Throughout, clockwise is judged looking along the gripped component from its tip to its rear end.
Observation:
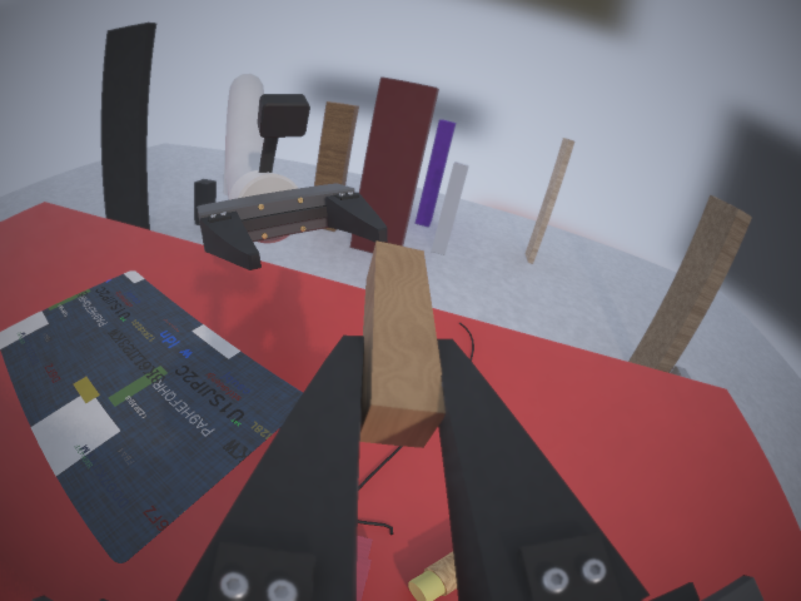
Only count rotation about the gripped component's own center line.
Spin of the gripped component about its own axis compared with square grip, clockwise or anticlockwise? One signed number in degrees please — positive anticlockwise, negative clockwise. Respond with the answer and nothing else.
10
